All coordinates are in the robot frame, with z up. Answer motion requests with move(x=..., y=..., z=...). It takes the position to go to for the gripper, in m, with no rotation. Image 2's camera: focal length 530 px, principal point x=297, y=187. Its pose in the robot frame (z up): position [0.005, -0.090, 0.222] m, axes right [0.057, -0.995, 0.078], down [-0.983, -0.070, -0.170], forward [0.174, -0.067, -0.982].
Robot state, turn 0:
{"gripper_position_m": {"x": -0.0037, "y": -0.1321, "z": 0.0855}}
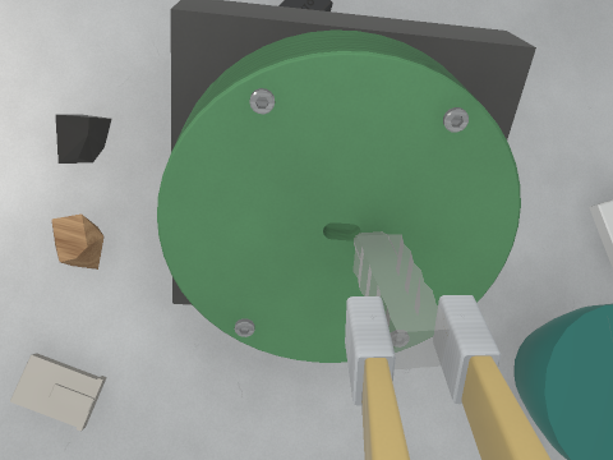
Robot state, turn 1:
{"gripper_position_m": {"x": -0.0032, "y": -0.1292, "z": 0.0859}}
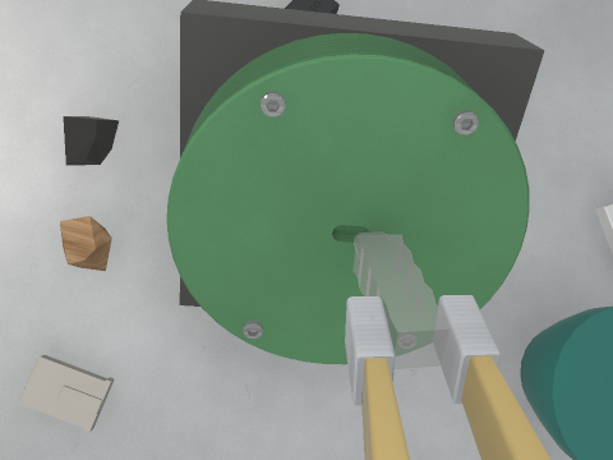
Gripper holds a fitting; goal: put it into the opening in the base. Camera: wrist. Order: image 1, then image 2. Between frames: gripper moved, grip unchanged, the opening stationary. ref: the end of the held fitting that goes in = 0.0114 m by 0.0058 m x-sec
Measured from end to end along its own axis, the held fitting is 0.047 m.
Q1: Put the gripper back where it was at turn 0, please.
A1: move(x=-0.0037, y=-0.1321, z=0.0855)
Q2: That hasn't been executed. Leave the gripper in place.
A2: move(x=-0.0032, y=-0.1292, z=0.0859)
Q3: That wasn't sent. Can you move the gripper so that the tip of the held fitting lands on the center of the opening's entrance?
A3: move(x=-0.0018, y=-0.1230, z=0.0853)
